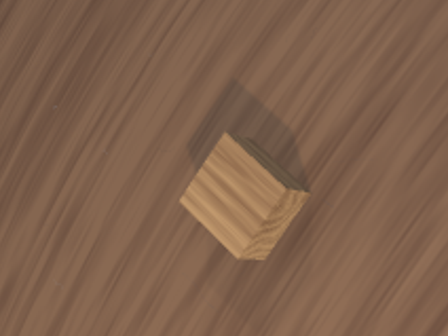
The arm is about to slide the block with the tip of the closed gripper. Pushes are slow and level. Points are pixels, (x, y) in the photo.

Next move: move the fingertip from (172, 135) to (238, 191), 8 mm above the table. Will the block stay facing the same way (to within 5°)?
Yes.
